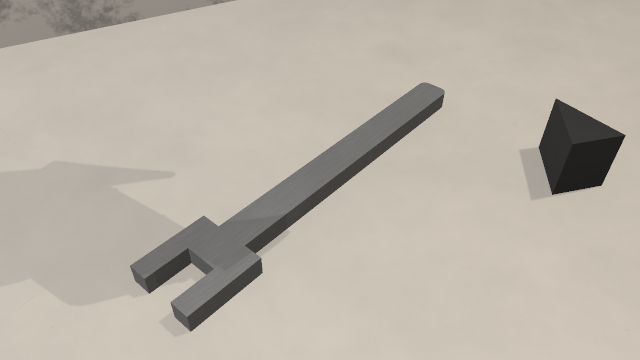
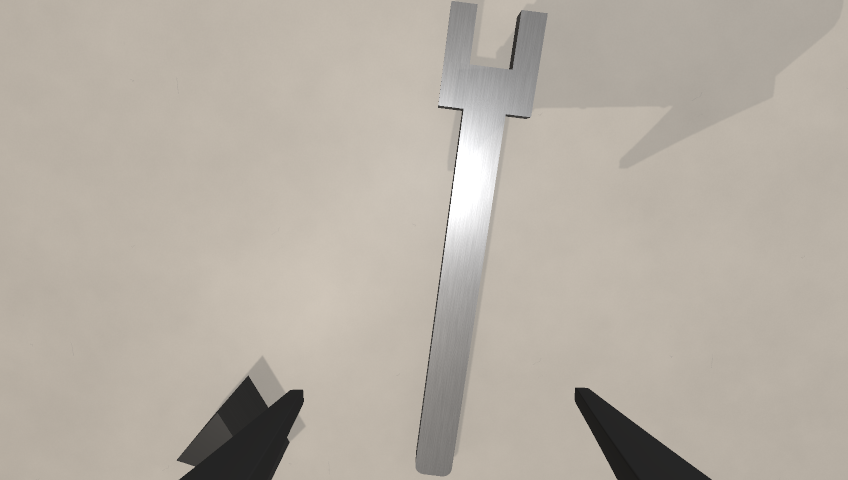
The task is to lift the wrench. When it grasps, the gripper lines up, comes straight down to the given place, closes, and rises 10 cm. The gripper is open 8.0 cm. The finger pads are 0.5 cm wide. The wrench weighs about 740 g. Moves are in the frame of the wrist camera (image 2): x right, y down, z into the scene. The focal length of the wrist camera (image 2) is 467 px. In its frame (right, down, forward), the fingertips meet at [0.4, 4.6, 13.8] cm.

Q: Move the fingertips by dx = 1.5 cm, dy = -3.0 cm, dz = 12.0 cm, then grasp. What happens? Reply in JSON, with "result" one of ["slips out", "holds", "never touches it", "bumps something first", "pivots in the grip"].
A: {"result": "never touches it"}

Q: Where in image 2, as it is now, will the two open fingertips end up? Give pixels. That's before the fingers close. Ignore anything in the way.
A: [387, 269] and [532, 268]

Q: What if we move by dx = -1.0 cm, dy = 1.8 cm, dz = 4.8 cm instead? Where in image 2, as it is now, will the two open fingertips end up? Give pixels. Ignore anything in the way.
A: [310, 400] and [511, 399]

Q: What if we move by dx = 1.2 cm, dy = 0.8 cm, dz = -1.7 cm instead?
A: [331, 449] and [642, 448]

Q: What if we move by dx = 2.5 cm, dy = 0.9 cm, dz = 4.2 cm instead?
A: [396, 381] and [604, 380]

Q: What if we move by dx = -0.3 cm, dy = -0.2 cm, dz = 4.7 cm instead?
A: [327, 350] and [528, 348]

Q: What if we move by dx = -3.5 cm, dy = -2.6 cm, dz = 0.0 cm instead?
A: [185, 308] and [455, 305]

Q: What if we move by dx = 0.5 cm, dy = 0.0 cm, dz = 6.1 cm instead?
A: [352, 348] and [540, 346]
